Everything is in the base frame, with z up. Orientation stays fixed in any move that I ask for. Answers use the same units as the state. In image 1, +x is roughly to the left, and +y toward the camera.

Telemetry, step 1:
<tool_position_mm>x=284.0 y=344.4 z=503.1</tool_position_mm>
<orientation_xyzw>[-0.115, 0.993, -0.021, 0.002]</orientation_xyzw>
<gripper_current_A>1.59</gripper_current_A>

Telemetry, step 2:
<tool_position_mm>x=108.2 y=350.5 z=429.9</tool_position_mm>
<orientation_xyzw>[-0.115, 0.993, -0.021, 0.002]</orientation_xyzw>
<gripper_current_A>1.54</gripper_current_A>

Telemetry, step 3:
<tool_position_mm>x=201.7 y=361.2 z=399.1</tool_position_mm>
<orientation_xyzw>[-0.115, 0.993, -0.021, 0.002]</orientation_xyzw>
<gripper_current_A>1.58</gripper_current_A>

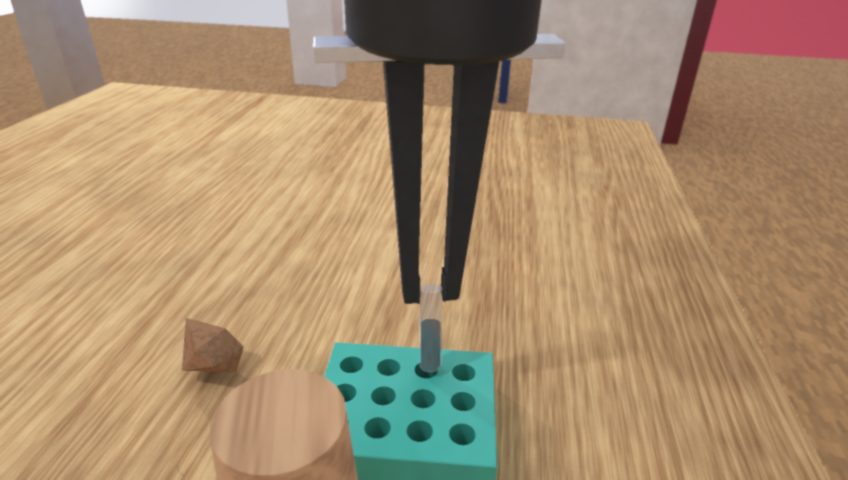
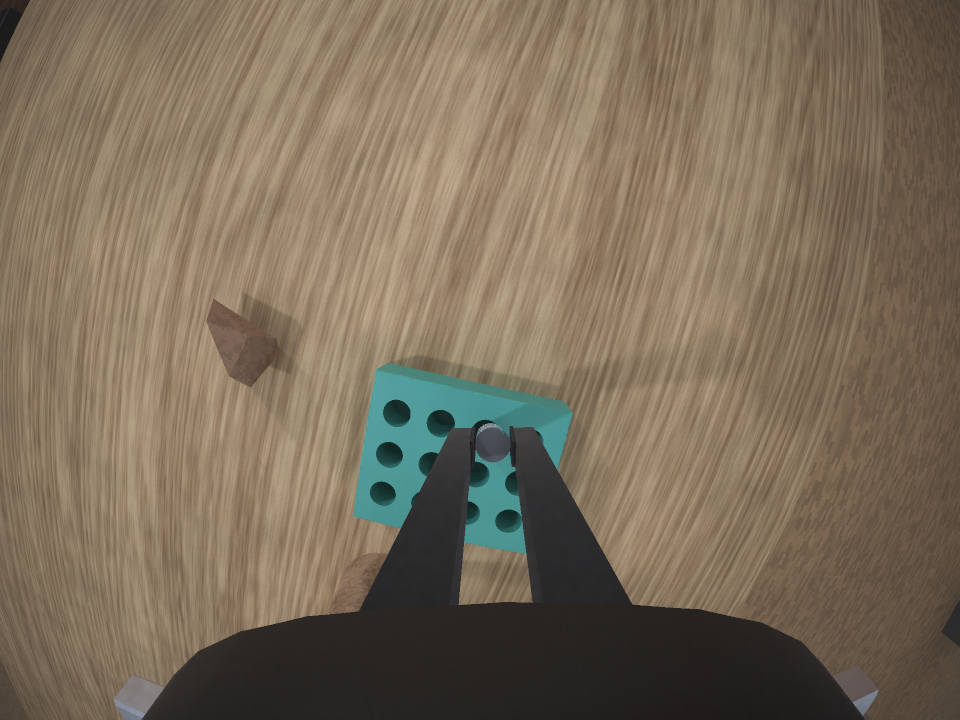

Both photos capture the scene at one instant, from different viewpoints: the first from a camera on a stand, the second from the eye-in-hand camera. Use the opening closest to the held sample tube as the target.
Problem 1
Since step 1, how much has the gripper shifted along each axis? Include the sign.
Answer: x=-82.3 y=16.8 z=-104.0

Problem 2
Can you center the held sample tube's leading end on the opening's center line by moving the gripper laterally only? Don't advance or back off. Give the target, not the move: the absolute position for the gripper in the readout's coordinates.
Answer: x=203.9 y=361.0 z=399.1

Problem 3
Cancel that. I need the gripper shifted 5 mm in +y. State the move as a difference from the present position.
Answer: x=0.0 y=5.0 z=0.0
